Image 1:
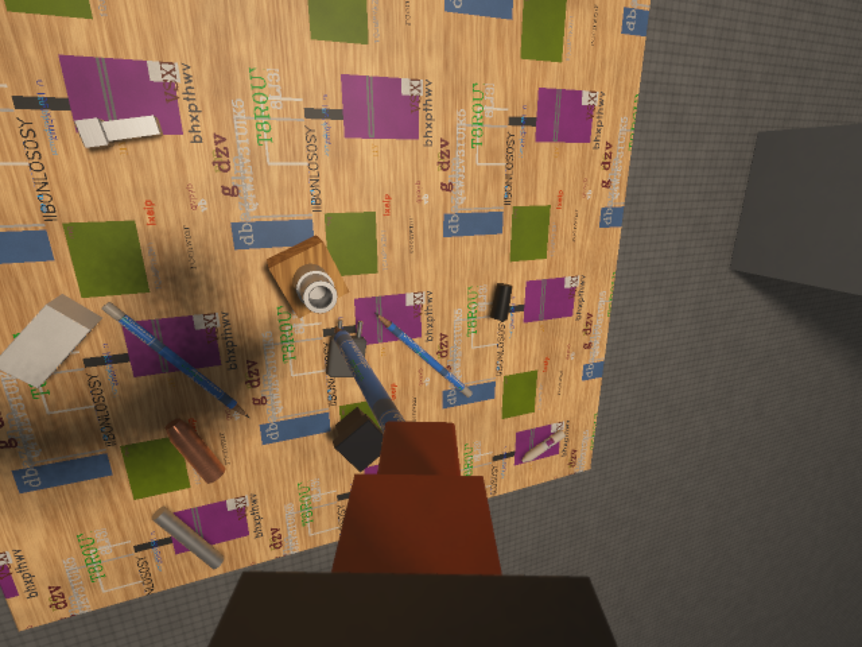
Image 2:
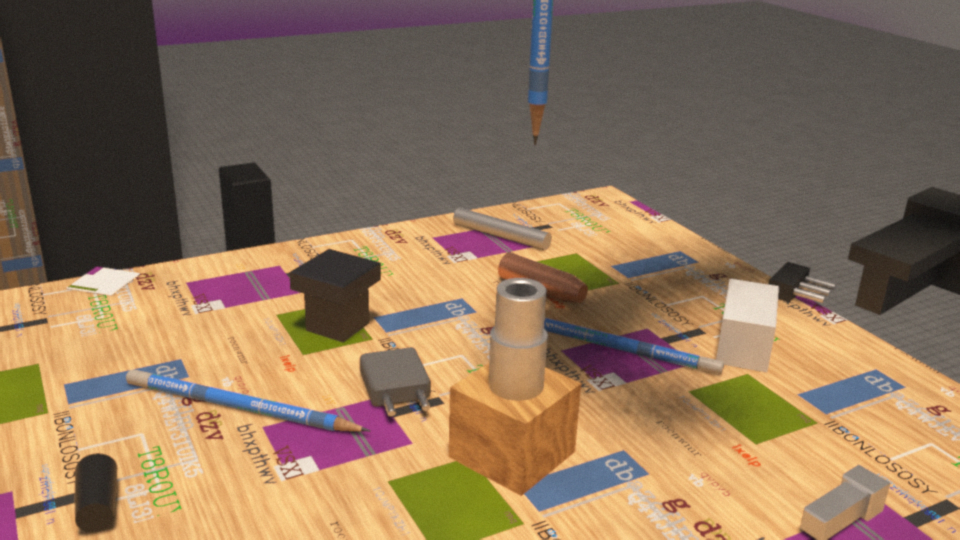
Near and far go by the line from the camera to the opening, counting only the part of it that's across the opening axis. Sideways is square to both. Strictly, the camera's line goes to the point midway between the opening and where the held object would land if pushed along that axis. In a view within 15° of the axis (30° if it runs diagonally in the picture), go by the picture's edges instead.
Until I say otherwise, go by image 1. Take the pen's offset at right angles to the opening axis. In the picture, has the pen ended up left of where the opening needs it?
Yes
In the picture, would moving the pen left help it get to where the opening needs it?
No
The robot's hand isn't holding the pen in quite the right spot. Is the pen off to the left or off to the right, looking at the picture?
It's off to the left.
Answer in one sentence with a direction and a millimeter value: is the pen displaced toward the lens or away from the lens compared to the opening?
It is displaced 2.2 mm toward the lens.
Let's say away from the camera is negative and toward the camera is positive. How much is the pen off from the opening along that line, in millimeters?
+2.2 mm
